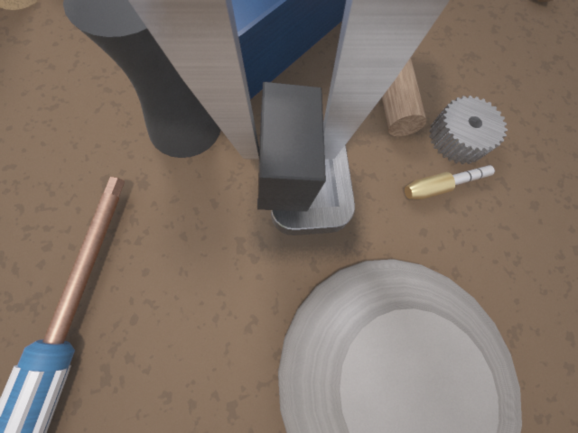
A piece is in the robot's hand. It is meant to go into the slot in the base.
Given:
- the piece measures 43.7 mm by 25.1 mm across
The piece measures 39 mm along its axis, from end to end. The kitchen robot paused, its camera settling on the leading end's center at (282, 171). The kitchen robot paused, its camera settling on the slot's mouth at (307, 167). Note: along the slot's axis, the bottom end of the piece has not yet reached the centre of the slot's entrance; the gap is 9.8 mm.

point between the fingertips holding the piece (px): (288, 155)
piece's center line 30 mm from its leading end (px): (290, 140)
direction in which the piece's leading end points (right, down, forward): [-0.13, 0.30, 0.94]
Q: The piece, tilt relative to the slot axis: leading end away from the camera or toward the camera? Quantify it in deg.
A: toward, 1°
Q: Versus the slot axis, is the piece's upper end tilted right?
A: yes
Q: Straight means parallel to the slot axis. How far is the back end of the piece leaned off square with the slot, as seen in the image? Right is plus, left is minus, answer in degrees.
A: 5°
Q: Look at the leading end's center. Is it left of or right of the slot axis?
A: left
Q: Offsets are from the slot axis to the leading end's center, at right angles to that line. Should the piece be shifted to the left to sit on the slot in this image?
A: No
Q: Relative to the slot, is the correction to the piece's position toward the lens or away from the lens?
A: Away from the lens
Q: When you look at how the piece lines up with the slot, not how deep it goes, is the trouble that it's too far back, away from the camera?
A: No
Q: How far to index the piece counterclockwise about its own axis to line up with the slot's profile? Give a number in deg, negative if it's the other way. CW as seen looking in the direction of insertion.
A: 5
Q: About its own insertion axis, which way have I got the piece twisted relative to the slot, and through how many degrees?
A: Clockwise, through 5 degrees.
